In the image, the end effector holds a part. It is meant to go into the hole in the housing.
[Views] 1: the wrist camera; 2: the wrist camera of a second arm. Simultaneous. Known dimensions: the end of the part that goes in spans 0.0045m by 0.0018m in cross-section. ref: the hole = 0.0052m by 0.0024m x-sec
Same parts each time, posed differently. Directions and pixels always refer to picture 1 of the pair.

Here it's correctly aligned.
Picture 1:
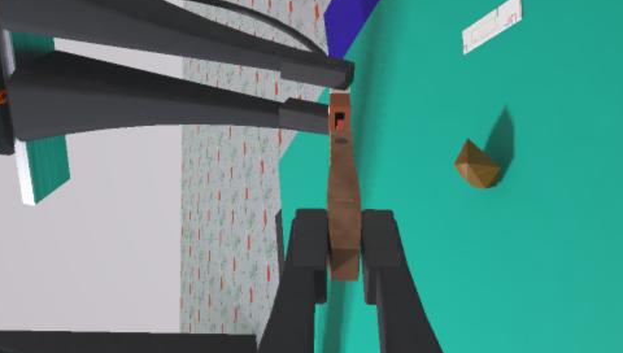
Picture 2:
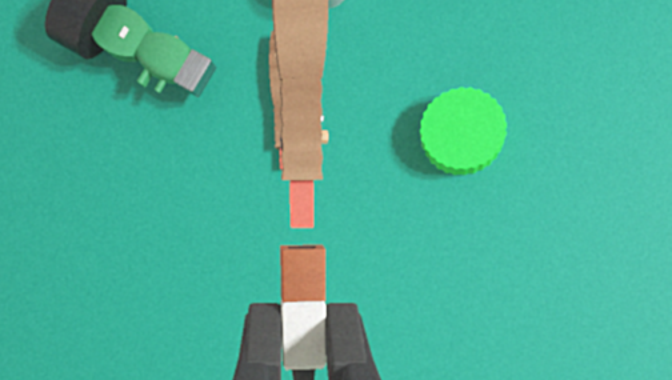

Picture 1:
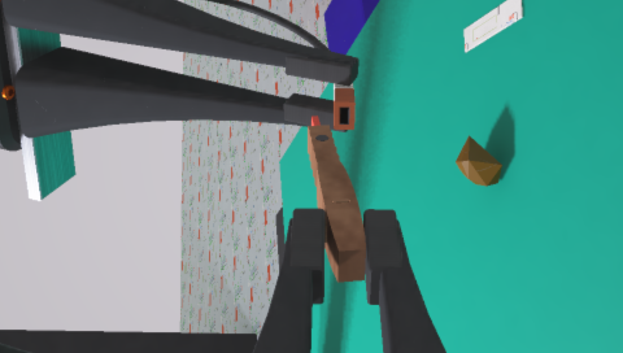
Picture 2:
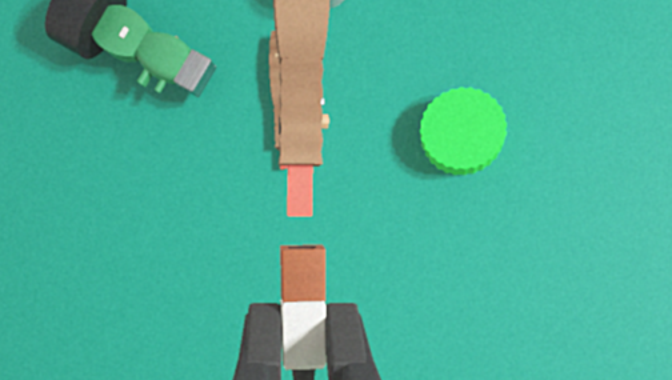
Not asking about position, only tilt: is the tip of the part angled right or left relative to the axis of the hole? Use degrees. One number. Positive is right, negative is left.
-8

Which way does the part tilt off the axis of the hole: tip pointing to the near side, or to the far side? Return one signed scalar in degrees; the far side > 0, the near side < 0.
-2

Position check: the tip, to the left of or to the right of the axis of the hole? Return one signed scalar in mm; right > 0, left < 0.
-8.7

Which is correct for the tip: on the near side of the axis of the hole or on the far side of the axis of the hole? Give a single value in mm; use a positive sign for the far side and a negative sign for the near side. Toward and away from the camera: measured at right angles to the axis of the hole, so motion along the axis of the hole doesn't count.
-1.3
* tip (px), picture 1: (314, 122)
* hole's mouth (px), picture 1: (344, 116)
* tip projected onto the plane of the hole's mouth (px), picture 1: (314, 112)

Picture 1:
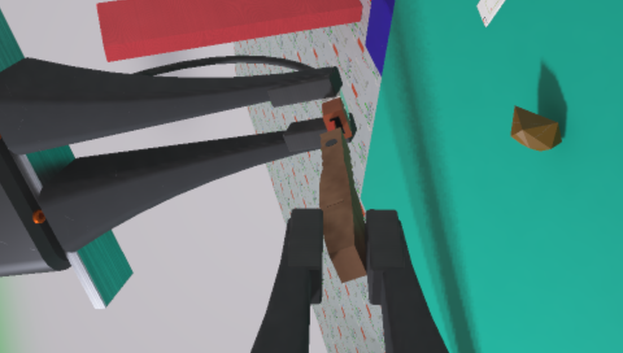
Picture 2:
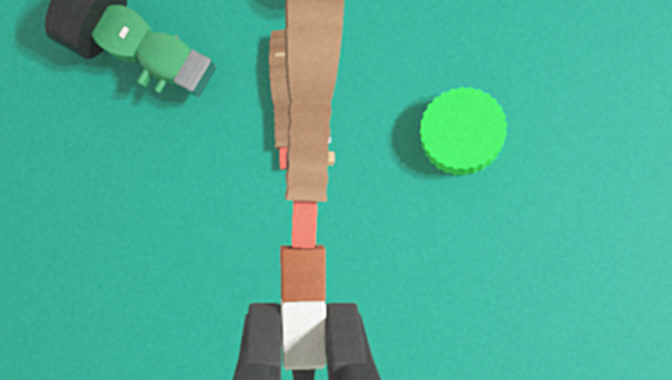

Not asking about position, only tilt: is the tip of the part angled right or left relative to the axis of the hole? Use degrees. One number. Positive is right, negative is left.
0

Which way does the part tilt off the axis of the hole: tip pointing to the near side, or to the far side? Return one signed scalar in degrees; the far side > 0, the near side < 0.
-3

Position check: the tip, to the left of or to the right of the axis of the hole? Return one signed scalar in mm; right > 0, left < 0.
-1.1

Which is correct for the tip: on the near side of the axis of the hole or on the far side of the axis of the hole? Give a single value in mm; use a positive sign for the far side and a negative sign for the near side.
+0.4
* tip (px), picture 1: (333, 128)
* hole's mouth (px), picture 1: (337, 126)
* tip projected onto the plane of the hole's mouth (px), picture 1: (333, 127)

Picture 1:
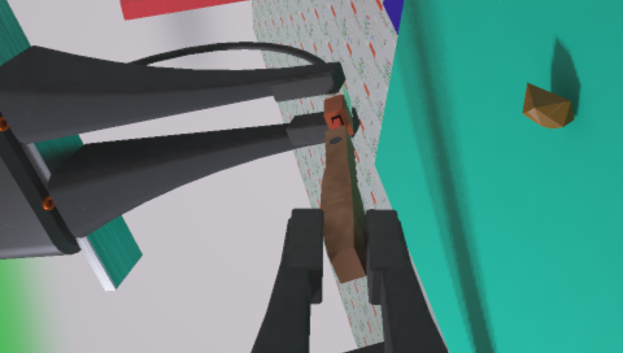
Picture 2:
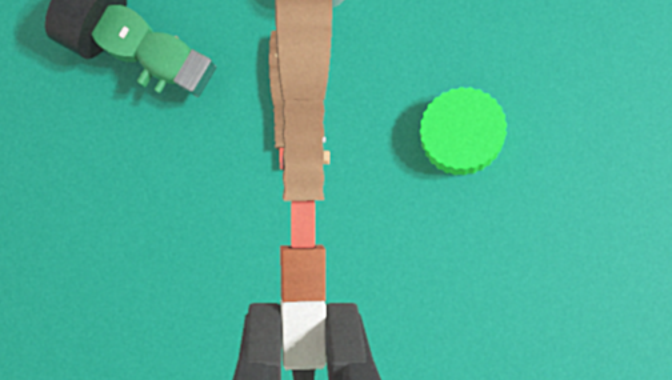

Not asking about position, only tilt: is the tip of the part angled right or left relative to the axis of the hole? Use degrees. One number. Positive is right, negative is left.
0

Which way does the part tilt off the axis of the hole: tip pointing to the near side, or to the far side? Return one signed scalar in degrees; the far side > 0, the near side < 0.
-1

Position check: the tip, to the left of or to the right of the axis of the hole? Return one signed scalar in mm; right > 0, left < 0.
0.0

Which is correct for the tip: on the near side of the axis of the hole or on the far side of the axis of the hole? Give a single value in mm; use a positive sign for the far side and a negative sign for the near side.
+0.1
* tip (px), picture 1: (338, 125)
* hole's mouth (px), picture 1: (338, 124)
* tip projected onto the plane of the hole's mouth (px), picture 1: (338, 124)

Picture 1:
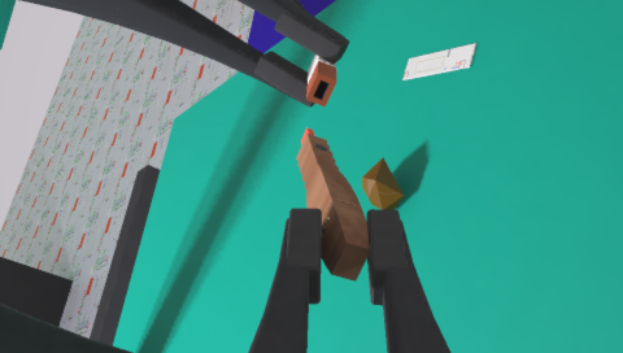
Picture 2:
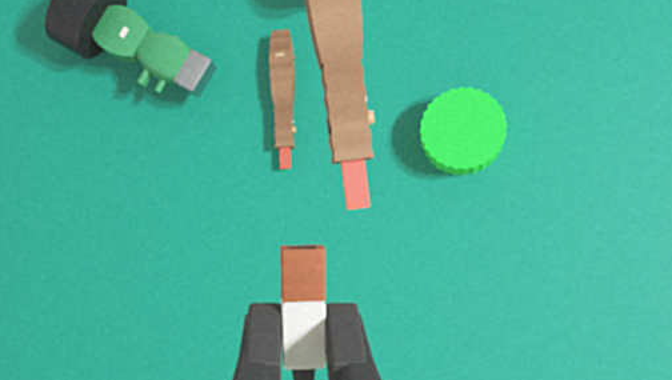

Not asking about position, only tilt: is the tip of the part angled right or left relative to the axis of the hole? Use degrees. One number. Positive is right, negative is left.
-9

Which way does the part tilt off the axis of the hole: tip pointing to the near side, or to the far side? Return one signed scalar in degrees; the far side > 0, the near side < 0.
+3

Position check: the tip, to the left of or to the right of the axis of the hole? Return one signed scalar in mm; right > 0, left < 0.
-3.6

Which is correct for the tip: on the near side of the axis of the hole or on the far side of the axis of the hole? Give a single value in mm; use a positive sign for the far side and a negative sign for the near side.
+10.9
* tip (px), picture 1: (306, 135)
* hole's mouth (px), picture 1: (321, 90)
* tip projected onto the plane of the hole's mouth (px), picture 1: (307, 124)

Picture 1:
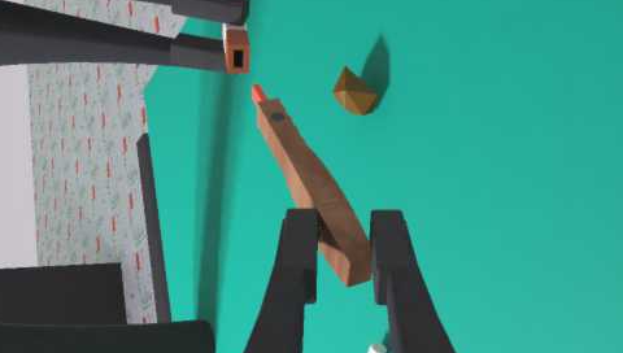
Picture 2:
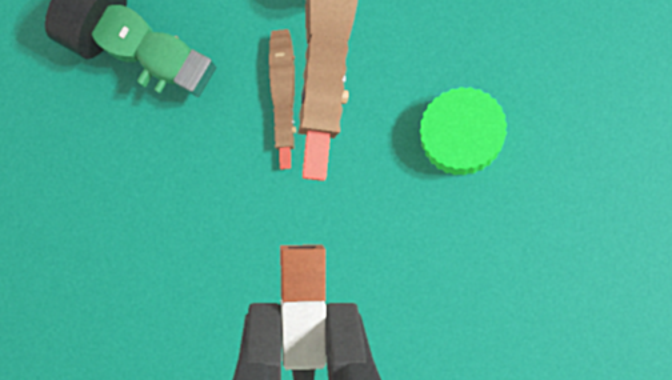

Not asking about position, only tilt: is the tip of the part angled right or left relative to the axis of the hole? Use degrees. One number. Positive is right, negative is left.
-12

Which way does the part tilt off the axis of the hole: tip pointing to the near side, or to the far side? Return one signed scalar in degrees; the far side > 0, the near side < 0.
-10

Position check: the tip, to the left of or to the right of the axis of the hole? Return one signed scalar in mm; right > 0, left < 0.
+2.8

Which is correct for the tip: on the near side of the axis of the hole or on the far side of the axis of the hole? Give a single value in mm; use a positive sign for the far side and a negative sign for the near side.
+3.4
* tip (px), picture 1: (255, 90)
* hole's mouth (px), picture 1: (238, 59)
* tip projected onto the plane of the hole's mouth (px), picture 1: (250, 67)
